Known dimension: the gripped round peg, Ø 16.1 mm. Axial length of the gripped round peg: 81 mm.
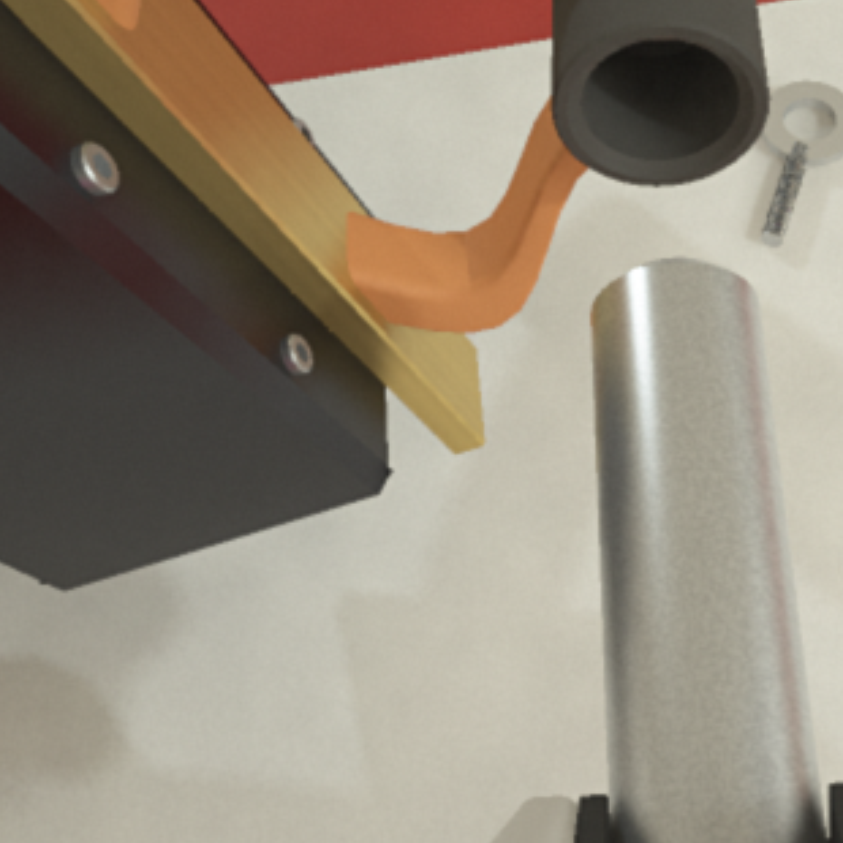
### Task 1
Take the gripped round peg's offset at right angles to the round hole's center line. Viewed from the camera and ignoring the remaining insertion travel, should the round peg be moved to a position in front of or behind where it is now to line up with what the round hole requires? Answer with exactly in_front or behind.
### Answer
in_front
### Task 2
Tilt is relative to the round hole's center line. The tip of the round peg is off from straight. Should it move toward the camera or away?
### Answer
away
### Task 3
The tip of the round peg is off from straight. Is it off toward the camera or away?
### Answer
toward
